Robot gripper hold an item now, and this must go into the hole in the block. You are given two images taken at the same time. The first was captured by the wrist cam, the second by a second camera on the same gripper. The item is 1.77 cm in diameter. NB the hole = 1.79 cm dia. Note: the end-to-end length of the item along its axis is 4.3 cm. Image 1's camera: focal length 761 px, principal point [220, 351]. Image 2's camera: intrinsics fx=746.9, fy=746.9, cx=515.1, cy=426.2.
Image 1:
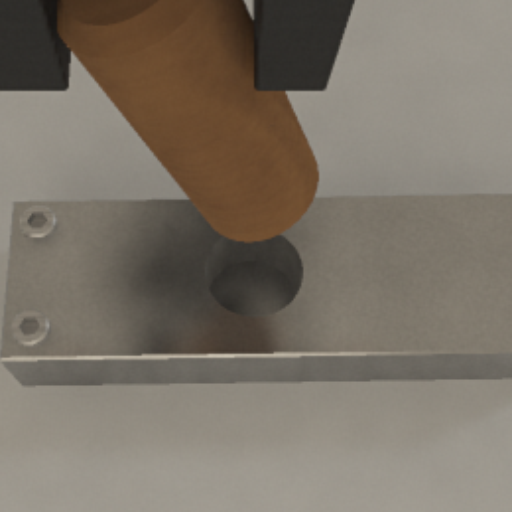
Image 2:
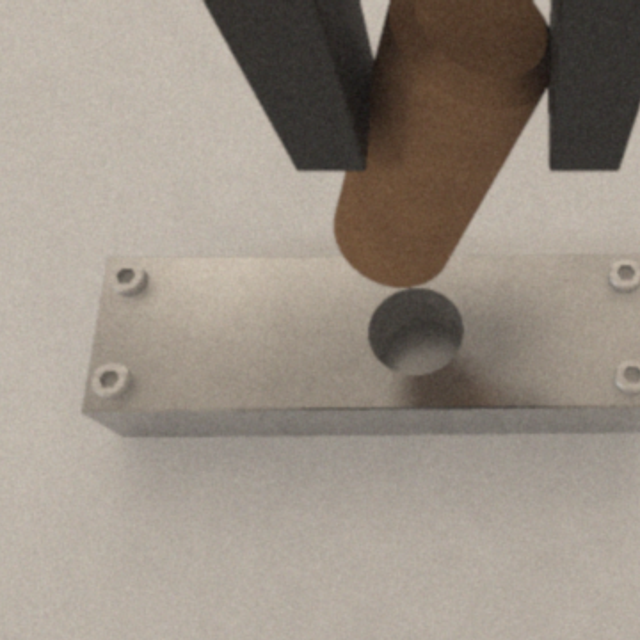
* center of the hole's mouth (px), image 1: [254, 271]
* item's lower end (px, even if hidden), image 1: [262, 192]
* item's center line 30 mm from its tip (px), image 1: [179, 57]
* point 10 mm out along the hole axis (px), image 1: [255, 246]
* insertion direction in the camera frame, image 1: [0.01, 0.33, 0.95]
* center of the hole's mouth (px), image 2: [415, 330]
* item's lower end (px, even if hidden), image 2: [391, 240]
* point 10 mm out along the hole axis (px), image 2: [409, 306]
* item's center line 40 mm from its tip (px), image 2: [471, 43]
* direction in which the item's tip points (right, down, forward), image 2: [-0.35, 0.28, 0.89]
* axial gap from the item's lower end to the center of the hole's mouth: 29.4 mm
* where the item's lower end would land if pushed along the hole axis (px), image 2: [414, 324]
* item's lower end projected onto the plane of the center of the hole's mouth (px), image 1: [255, 277]

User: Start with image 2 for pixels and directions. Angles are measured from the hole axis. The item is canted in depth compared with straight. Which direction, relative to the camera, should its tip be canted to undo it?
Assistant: Toward the camera

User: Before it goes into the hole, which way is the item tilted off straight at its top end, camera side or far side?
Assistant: Camera side

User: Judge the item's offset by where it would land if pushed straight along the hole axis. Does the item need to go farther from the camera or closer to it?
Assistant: Closer to the camera, by 1.2 mm.

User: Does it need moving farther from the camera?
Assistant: No.

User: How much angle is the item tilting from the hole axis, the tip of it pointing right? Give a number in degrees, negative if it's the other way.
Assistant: -19

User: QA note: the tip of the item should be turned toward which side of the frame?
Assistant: Right

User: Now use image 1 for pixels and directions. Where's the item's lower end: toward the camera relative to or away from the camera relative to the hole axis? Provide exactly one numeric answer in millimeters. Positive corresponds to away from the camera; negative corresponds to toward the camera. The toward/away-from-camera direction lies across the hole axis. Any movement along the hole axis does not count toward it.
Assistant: -1.2
